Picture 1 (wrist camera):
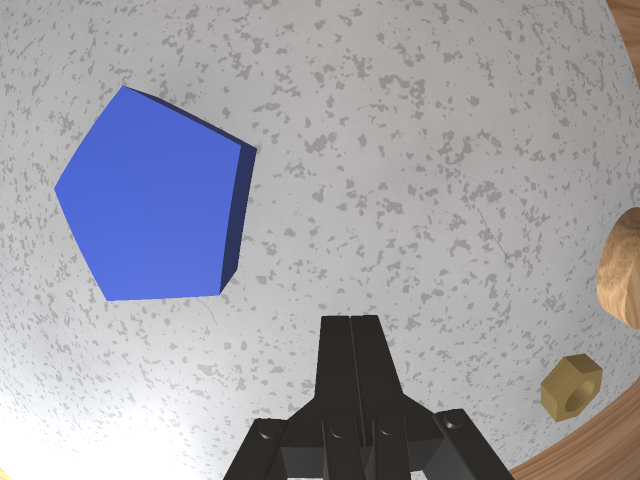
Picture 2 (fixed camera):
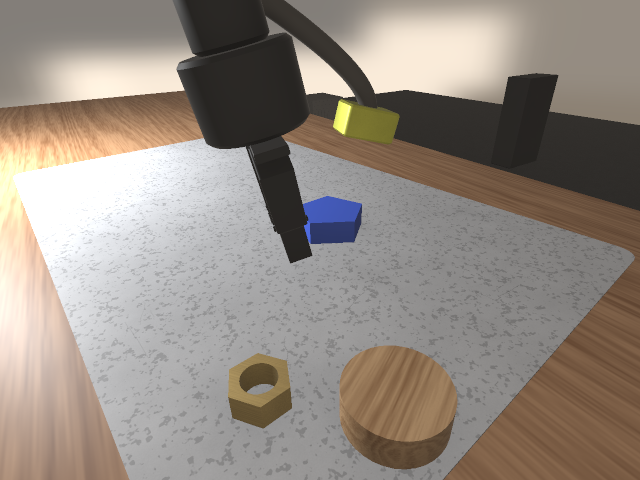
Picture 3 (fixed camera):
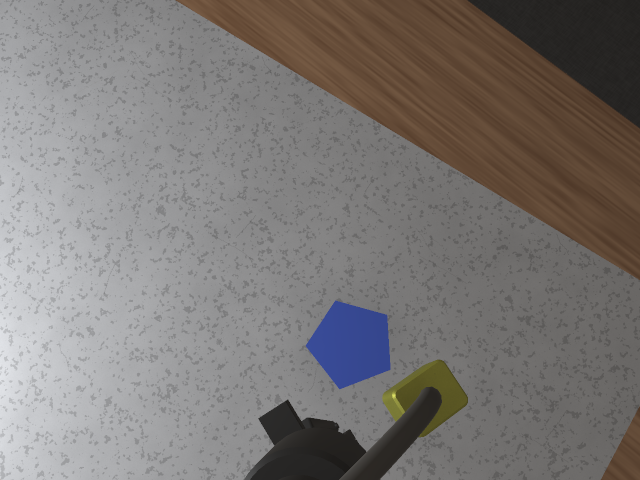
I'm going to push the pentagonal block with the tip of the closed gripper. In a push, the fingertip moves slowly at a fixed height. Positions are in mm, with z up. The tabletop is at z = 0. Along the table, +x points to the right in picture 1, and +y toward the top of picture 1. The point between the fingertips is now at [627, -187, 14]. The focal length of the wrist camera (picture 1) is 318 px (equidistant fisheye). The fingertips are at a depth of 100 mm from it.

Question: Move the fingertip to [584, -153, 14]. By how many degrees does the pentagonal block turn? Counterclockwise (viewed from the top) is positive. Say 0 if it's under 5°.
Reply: 0

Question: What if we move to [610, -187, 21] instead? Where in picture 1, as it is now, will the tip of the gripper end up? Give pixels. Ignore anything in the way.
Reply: [294, 350]
